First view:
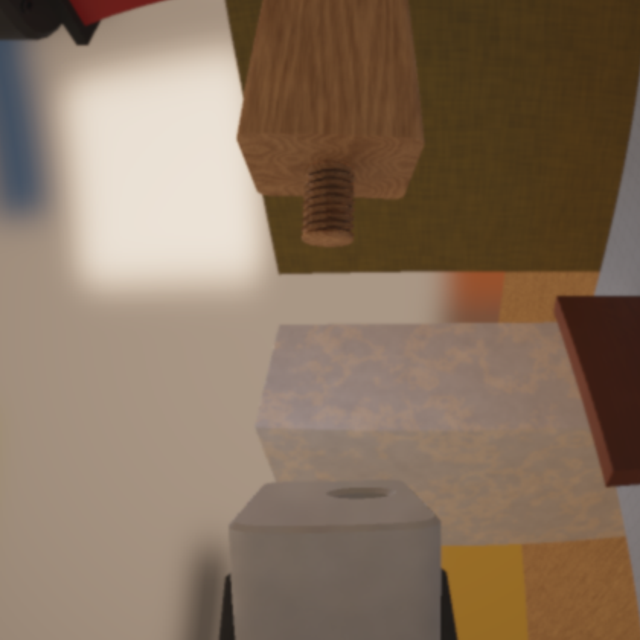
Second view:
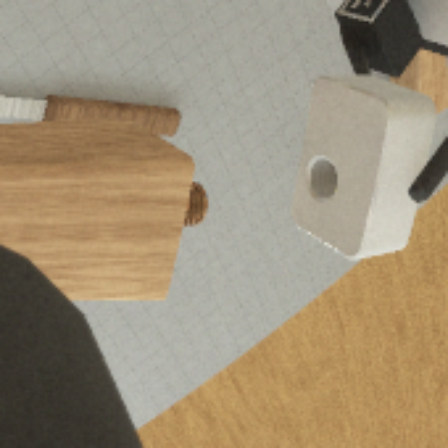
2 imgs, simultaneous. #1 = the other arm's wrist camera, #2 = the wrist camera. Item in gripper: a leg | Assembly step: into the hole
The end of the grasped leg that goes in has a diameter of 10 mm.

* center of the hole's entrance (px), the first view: [361, 492]
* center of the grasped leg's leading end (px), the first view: [327, 240]
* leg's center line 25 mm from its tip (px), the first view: [331, 120]
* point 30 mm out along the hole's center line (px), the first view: [356, 324]
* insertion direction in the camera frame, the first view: [0.02, 0.99, -0.15]
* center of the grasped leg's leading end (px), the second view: [196, 203]
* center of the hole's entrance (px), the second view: [321, 179]
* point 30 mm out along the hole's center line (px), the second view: [236, 188]
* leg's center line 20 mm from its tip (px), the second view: [121, 205]
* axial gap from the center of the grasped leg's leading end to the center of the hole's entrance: 45.8 mm
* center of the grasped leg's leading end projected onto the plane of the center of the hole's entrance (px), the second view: [333, 186]
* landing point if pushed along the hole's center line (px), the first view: [332, 493]

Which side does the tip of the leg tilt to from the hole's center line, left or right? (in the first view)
left

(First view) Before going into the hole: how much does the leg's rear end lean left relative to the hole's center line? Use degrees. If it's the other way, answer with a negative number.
-3

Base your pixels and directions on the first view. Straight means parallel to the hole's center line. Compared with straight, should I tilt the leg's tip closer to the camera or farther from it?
Closer to the camera.

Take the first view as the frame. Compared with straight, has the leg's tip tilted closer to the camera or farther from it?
Farther from the camera.

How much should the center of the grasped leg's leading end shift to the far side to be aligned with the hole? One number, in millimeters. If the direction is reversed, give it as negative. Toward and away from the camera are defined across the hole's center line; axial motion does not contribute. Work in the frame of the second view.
+4.4

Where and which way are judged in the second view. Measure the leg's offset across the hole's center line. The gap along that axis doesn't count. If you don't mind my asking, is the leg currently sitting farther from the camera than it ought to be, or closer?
closer
